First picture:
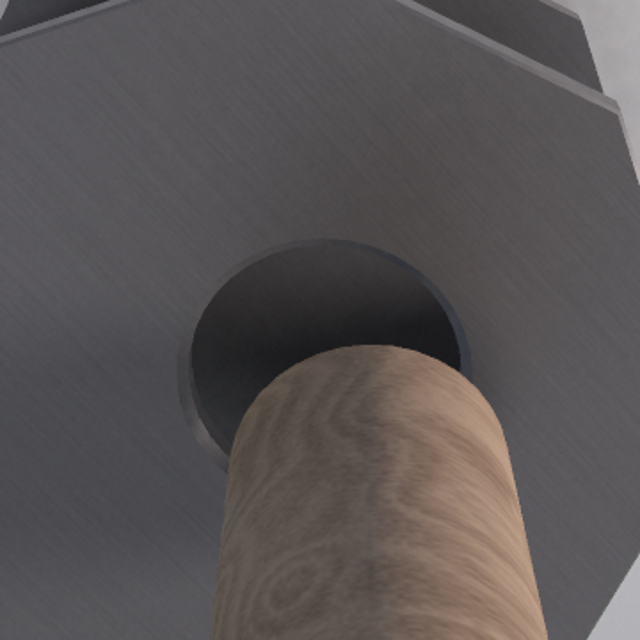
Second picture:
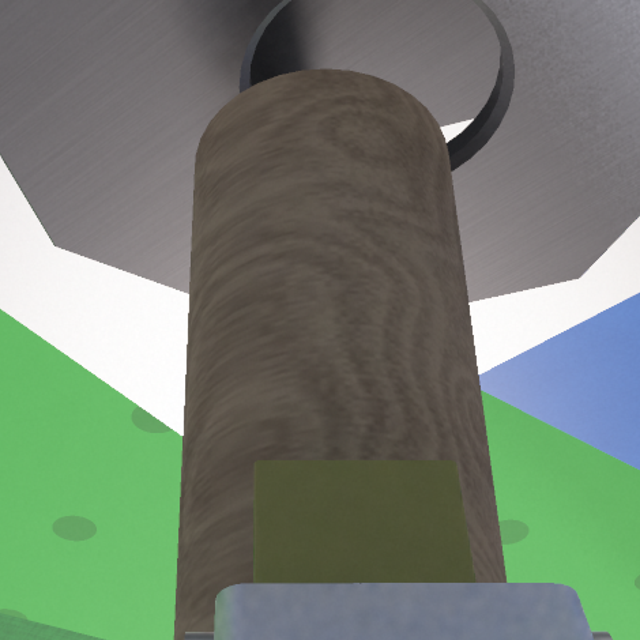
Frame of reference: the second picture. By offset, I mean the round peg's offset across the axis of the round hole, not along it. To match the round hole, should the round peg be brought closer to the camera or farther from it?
Closer
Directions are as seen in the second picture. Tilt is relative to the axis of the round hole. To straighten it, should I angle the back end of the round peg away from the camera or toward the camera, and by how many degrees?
Toward the camera, 2 degrees
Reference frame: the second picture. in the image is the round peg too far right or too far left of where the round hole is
too far left
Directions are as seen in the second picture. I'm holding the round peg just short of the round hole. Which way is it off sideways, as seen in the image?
Left.
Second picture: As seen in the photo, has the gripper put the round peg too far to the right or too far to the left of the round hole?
It has put it too far to the left.
